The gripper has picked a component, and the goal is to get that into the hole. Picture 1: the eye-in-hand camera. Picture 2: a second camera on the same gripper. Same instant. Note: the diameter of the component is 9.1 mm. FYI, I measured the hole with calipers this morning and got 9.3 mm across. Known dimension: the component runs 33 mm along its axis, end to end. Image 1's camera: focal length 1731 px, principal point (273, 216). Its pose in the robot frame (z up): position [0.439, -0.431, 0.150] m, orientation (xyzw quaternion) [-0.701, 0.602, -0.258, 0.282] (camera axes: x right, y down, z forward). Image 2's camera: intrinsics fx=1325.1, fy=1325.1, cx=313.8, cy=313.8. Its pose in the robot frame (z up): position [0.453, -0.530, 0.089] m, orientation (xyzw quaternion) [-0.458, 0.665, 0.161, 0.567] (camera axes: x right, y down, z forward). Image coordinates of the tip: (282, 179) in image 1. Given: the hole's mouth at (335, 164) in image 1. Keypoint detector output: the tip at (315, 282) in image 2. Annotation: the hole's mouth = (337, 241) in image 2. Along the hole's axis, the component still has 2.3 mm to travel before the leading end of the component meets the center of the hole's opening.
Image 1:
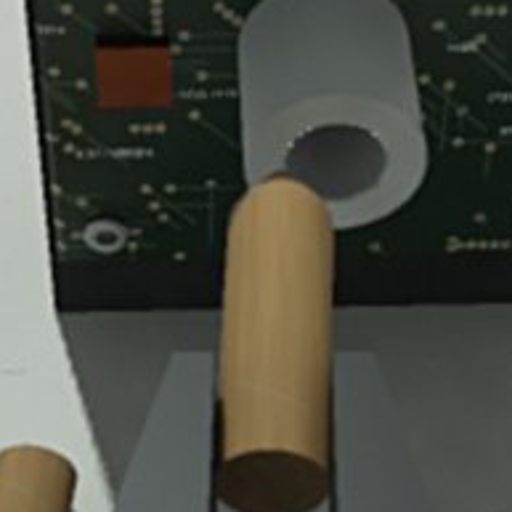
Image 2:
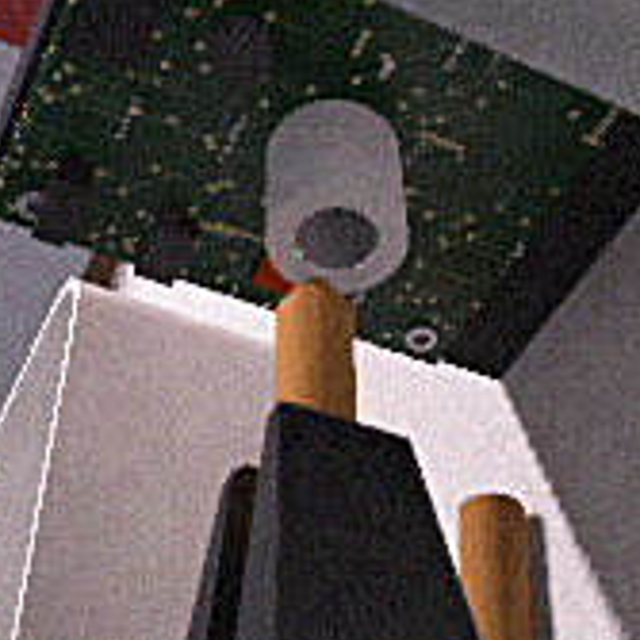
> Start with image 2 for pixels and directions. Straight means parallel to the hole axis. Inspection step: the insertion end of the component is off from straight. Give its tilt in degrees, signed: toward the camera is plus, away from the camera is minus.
4°
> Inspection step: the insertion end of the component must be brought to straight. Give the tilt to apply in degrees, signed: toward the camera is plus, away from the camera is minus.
-4°
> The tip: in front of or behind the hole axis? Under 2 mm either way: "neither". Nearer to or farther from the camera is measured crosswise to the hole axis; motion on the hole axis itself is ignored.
behind
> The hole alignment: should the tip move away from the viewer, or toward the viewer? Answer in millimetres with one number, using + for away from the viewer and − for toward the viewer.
-4
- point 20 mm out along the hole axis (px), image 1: (353, 330)
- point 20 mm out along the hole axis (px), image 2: (343, 362)
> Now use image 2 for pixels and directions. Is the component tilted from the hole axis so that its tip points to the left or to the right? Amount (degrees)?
right, 2°
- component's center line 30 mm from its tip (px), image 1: (272, 449)
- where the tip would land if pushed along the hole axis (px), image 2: (315, 269)
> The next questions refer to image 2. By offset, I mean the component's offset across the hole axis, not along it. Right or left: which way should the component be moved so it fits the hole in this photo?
right
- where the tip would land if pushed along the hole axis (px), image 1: (281, 161)
